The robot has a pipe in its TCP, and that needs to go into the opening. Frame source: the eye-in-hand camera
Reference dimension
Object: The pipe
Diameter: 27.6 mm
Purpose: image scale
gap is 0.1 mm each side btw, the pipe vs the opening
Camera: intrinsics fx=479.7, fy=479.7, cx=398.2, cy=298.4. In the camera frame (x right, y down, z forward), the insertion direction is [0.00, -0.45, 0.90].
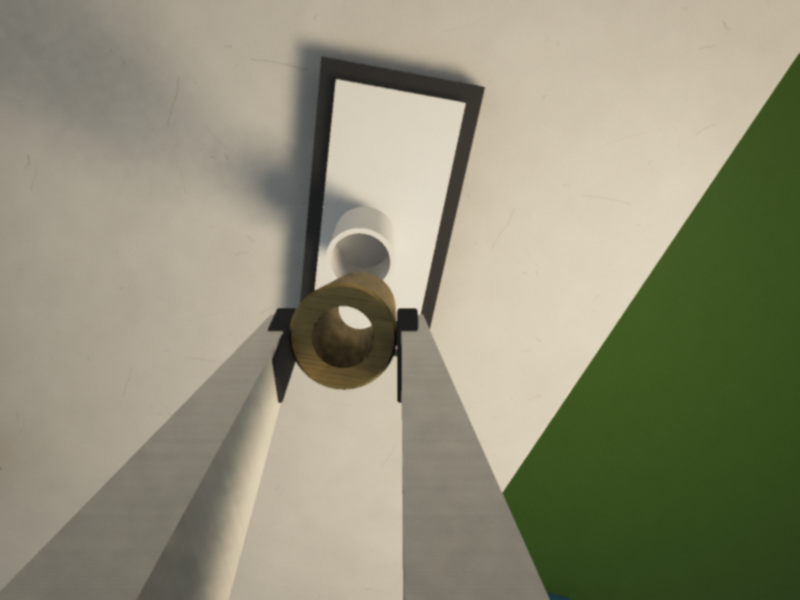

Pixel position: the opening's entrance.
(360, 261)
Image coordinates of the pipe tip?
(359, 308)
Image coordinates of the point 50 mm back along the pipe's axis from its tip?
(347, 330)
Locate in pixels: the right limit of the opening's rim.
(389, 267)
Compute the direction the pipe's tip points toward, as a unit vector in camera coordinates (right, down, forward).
[-0.01, -0.10, 0.99]
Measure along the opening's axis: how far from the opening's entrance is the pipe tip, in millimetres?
45 mm
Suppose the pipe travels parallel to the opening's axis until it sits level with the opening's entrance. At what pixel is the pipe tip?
(366, 262)
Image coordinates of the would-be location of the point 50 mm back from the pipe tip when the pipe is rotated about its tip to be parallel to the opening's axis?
(346, 389)
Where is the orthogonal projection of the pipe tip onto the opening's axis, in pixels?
(351, 306)
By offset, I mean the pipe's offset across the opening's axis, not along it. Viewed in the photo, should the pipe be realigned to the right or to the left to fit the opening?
Left
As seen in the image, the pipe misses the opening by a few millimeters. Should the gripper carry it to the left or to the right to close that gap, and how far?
To the left, 3 mm
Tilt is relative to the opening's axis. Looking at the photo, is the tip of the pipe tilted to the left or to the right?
To the right.
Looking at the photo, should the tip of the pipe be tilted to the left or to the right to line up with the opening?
To the left.
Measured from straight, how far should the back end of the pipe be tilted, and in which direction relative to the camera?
20°, away from the camera
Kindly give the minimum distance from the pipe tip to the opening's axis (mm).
3 mm
